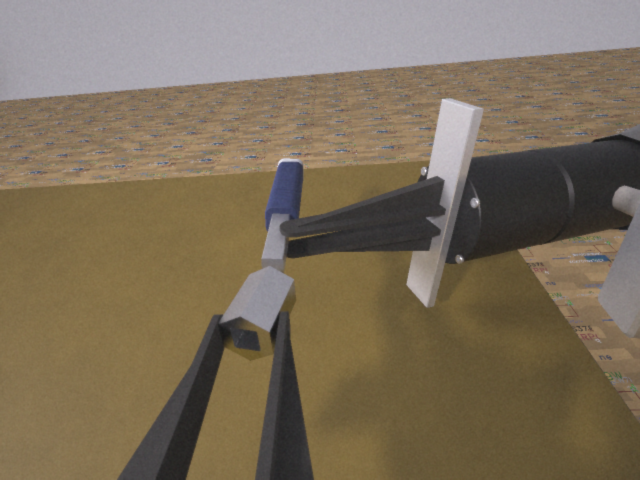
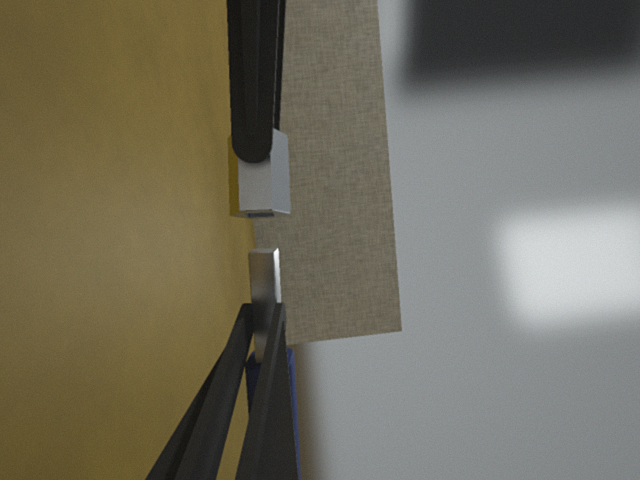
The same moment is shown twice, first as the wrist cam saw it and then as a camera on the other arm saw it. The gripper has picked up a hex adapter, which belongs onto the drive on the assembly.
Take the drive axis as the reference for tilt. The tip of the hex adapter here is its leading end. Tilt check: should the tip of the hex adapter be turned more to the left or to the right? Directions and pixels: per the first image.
left

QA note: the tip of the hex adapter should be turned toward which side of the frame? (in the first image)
Left

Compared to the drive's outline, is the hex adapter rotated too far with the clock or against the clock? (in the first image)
against

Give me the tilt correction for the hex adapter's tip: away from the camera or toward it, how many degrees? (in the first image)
Away from the camera, 3°

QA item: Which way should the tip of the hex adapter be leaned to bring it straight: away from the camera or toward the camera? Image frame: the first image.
The tip should be leaned 3° away from the camera.

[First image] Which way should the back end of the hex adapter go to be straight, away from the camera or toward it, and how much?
Toward the camera, 3 degrees.

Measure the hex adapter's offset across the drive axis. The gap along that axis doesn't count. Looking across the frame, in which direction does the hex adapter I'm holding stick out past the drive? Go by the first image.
To the right.

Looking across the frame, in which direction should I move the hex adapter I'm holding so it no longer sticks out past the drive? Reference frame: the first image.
To the left.

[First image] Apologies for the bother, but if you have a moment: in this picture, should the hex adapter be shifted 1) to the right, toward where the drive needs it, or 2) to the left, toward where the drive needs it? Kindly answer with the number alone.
2
